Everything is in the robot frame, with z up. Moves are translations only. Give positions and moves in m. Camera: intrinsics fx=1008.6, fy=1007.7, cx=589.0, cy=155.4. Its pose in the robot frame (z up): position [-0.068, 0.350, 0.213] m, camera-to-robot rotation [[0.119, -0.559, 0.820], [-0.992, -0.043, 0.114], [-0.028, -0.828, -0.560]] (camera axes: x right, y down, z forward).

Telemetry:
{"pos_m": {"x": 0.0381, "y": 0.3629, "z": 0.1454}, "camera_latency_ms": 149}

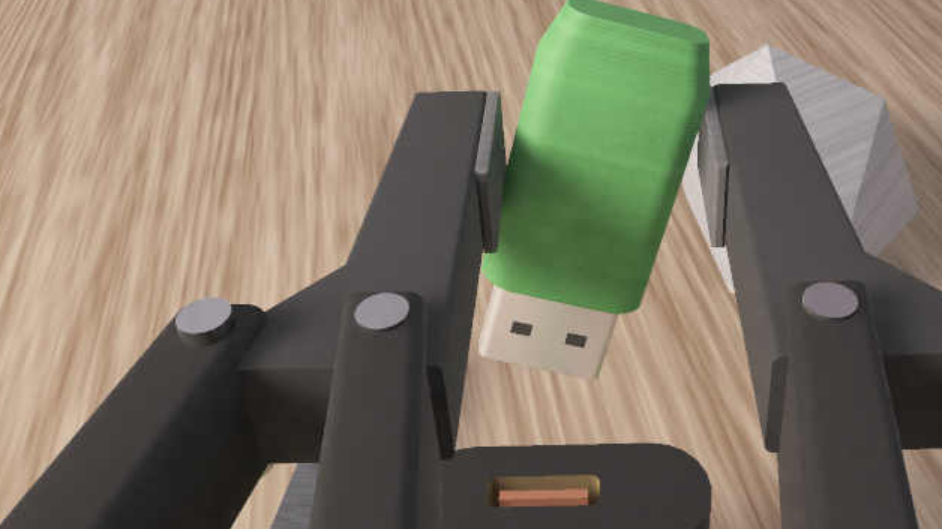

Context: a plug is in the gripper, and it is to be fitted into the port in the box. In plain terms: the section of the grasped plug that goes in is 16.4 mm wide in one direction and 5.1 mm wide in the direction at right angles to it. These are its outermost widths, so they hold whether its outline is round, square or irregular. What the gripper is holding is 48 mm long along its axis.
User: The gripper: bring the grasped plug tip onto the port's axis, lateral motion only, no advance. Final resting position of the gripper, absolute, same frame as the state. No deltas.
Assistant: {"x": 0.0373, "y": 0.3636, "z": 0.1454}
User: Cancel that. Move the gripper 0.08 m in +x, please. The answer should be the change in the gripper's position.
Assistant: {"x": 0.0800, "y": 0.0000, "z": 0.0000}
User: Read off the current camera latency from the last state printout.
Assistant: 149 ms
